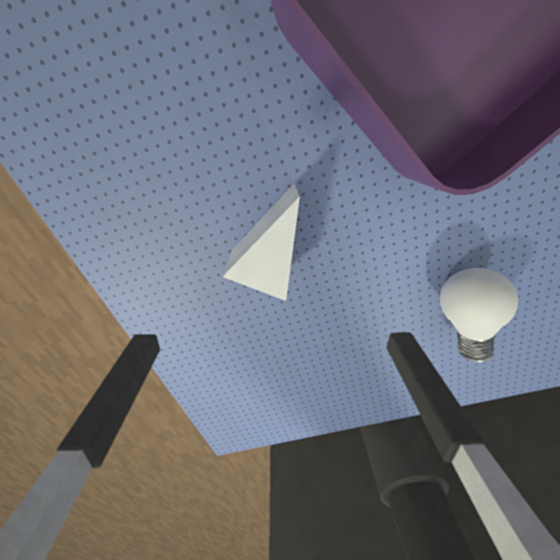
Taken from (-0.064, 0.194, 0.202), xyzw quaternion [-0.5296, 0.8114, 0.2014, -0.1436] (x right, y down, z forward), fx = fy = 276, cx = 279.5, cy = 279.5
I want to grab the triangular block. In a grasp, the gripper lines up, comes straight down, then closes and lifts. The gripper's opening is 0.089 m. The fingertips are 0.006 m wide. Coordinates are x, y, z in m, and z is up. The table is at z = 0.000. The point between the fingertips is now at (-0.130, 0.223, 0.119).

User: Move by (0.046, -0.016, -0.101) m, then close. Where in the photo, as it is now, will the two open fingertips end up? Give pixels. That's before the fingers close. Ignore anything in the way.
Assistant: (196, 172) and (338, 173)

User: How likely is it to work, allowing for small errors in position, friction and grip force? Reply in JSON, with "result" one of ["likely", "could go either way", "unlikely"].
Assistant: {"result": "unlikely"}
